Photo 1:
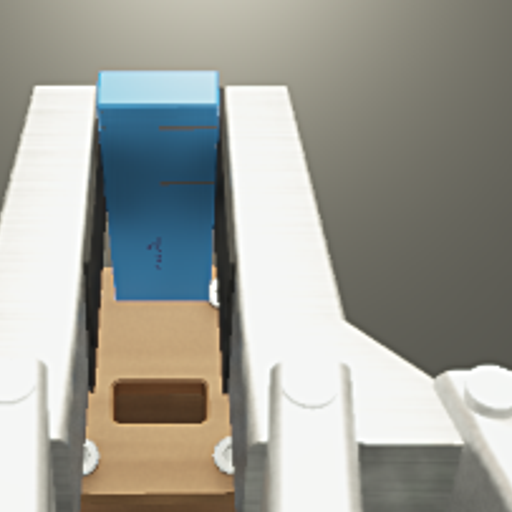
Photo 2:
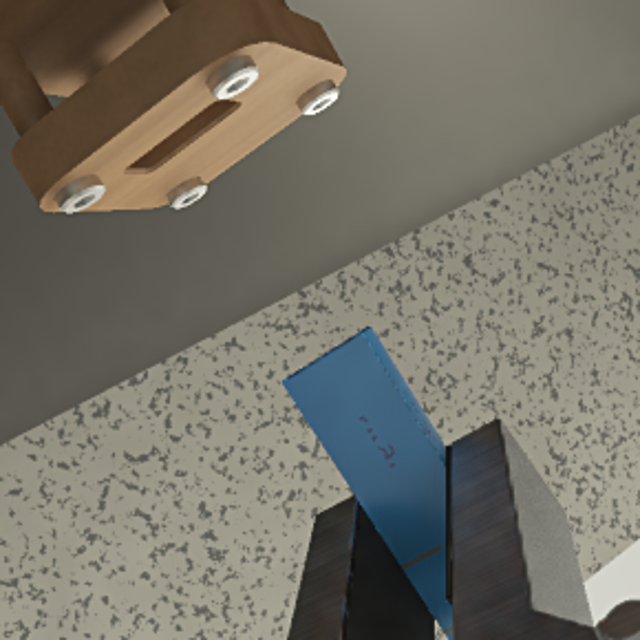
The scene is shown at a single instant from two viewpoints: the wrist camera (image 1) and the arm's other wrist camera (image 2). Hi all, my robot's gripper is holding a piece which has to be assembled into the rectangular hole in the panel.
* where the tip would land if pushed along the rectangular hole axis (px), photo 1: [162, 364]
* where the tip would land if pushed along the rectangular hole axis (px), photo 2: [202, 142]
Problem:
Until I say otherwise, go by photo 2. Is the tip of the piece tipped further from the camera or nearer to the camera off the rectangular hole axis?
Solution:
nearer
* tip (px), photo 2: [325, 353]
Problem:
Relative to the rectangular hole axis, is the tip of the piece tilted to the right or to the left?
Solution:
left
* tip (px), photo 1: [162, 286]
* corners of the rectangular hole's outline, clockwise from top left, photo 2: [123, 171], [217, 100], [241, 104], [150, 172]
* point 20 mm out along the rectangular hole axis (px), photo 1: [159, 356]
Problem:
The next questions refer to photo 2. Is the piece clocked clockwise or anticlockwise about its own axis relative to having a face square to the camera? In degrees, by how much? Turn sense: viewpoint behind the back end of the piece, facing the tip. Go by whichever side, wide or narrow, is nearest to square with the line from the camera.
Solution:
anticlockwise, 20.0°
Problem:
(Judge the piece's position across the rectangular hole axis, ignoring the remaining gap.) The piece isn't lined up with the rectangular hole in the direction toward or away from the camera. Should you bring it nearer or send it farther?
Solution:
Nearer
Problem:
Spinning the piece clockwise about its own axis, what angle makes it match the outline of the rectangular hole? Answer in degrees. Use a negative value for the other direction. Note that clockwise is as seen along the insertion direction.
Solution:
-1.3
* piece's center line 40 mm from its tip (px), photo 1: [158, 116]
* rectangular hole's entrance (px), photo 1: [159, 401]
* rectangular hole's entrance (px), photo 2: [182, 138]
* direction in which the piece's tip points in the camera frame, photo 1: [0.04, 0.58, 0.82]
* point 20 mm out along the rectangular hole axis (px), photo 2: [267, 283]
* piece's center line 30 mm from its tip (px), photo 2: [443, 539]
